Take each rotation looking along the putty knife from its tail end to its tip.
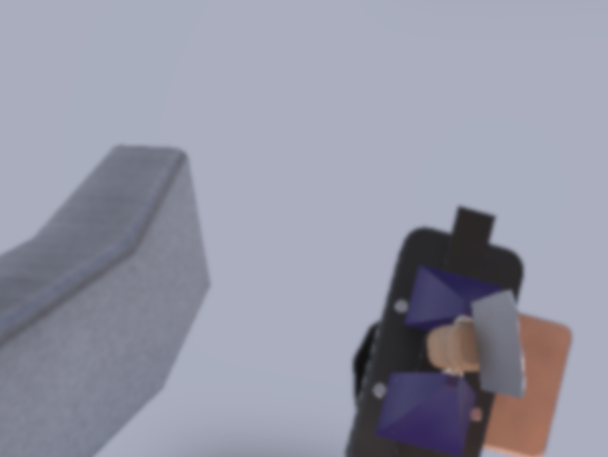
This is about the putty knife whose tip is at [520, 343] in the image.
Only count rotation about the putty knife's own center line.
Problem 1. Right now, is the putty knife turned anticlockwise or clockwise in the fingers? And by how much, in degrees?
21.0° clockwise
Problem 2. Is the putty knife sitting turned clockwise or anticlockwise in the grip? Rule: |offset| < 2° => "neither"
clockwise
